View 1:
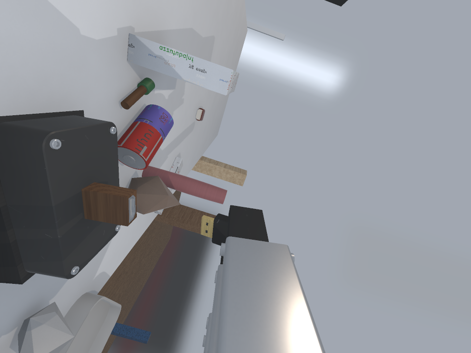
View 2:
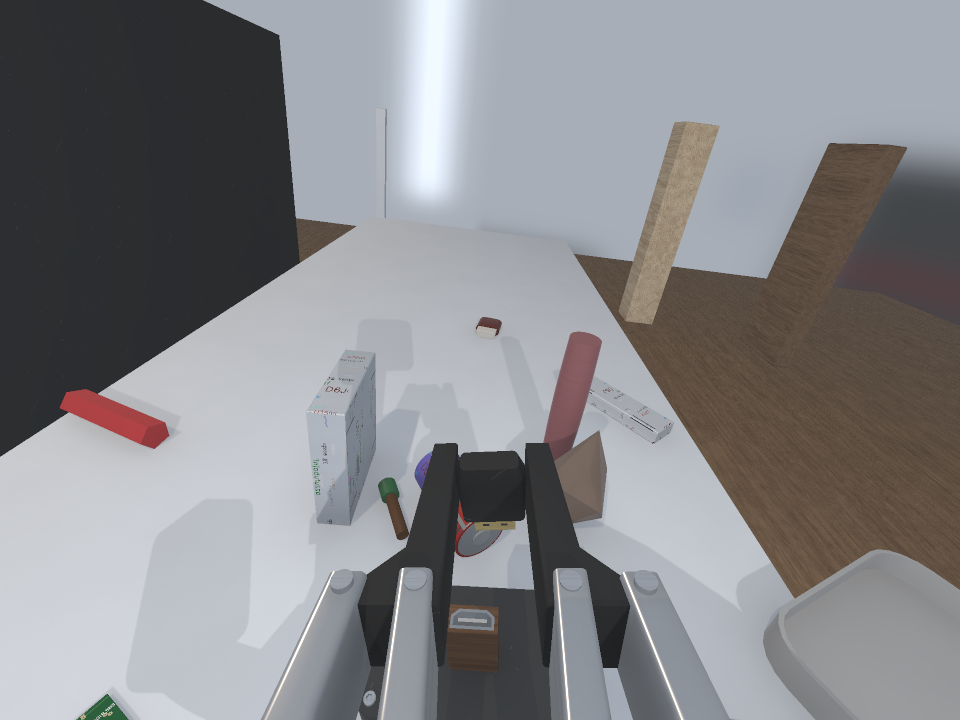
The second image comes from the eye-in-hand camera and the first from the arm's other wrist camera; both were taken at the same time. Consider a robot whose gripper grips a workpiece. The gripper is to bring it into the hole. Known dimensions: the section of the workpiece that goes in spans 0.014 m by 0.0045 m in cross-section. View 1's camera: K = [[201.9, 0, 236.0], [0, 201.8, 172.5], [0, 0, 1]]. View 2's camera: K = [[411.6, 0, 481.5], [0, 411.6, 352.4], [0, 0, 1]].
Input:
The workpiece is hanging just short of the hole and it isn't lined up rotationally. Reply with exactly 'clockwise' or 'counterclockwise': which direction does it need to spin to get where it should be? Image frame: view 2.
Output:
clockwise
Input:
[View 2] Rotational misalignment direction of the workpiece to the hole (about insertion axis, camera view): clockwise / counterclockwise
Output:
counterclockwise
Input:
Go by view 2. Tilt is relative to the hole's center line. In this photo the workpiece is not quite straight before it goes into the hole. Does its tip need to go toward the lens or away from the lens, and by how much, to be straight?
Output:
Toward the lens, 14°
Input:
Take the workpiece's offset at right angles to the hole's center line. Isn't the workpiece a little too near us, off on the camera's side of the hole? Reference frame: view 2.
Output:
No
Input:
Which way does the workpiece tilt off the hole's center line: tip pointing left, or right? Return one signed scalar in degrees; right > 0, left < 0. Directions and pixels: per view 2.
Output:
3
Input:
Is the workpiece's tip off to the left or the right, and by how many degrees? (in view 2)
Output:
The right, 3°
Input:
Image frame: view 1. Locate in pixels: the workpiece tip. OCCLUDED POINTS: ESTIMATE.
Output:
(202, 223)
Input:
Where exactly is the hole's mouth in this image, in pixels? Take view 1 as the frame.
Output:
(132, 207)
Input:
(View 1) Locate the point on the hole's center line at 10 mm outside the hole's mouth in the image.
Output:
(148, 210)
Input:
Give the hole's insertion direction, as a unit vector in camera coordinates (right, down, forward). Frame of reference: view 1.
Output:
[-0.98, -0.18, 0.00]
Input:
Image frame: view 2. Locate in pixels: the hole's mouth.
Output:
(472, 619)
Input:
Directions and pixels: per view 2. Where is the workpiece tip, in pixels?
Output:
(495, 524)
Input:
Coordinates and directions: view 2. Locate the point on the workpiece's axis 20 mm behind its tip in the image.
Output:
(492, 495)
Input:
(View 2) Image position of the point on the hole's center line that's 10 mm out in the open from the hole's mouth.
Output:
(471, 603)
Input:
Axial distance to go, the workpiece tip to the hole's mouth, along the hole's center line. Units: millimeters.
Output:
42 mm
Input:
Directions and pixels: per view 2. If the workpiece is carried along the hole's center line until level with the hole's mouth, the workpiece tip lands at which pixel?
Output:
(496, 597)
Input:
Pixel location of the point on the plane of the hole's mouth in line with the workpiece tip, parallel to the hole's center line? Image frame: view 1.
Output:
(139, 212)
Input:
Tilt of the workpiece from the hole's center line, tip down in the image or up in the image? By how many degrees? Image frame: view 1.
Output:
7° up
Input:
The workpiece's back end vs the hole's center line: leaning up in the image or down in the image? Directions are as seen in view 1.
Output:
Down
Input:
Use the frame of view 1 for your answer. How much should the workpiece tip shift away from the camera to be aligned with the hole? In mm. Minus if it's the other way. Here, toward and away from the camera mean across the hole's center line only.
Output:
-13
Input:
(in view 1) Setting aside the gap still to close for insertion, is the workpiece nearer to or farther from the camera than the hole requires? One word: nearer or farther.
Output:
farther
